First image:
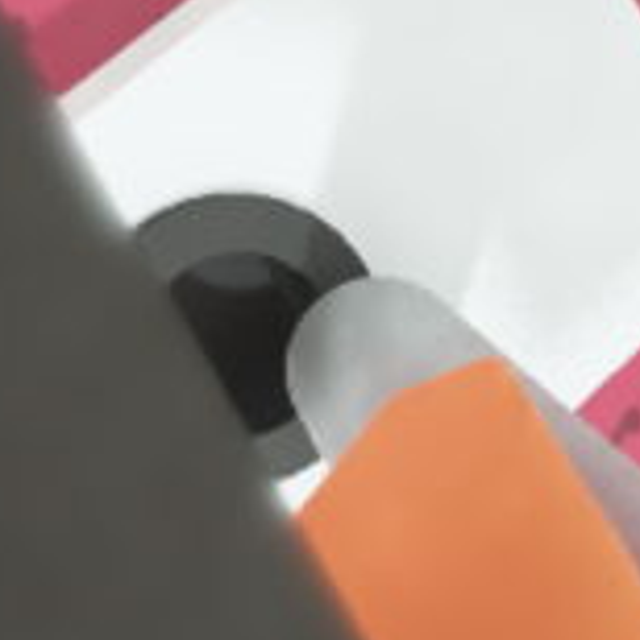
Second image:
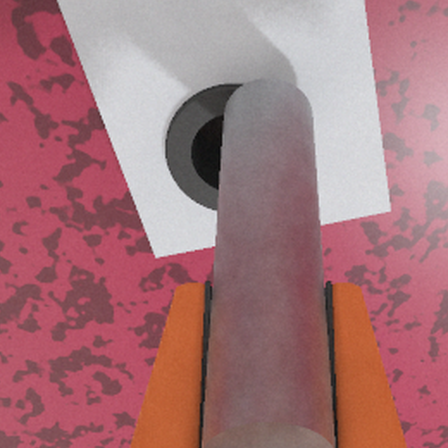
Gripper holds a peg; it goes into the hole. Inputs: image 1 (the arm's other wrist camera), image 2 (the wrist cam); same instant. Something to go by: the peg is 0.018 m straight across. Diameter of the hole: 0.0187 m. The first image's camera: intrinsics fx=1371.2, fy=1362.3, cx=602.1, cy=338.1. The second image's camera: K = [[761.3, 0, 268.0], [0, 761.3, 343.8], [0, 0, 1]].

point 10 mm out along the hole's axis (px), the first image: (268, 368)
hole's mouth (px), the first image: (240, 347)
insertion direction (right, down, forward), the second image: [-0.03, -0.66, 0.75]
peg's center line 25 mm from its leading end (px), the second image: (268, 197)
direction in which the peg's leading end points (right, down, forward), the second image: [0.00, -0.76, 0.65]
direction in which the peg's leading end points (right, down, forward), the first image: [-0.35, -0.24, 0.91]
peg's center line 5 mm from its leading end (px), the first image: (389, 379)
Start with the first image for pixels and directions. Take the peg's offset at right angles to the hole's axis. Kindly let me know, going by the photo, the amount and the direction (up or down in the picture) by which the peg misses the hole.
Down, 2.3 mm
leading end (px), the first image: (379, 365)
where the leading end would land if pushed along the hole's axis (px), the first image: (363, 356)
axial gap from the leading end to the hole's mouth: 0.0047 m
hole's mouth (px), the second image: (234, 154)
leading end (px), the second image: (268, 118)
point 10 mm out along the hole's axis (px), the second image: (234, 177)
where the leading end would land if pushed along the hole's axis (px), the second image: (267, 108)
